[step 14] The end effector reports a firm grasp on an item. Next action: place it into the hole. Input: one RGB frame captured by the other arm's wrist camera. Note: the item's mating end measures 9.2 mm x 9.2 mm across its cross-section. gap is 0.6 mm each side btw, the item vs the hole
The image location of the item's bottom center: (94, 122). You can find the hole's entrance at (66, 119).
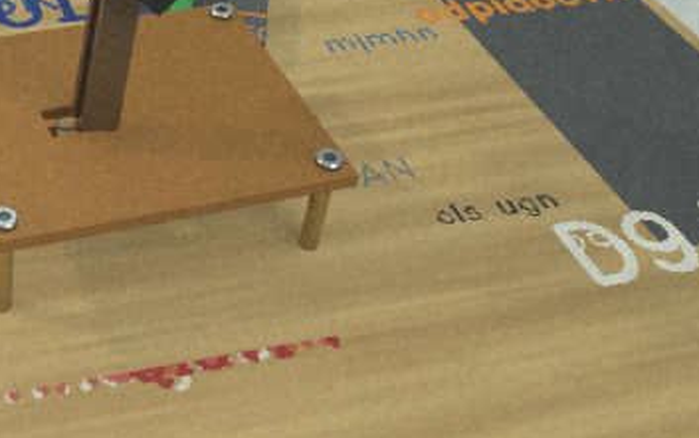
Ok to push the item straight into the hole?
No. Tilt the item's top 4.4° left and 12.5° to the near side, pivoting on its bottom. Move the item 7 mm left and 4 mm to the far side. Then guide it straight in.
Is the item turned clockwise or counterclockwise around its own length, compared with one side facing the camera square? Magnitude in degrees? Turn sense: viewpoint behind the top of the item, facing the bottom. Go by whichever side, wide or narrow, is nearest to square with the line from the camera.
counterclockwise, 24.6°
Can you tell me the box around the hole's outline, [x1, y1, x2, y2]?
[41, 104, 90, 135]
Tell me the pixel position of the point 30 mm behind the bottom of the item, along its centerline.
(113, 10)
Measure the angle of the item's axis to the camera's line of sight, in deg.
62.8°
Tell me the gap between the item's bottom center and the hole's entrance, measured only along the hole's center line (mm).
4 mm
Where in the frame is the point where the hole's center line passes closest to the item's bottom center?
(66, 108)
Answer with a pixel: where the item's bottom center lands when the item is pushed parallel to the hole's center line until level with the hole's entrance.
(93, 133)
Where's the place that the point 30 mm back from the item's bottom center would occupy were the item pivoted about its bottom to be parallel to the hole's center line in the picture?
(102, 23)
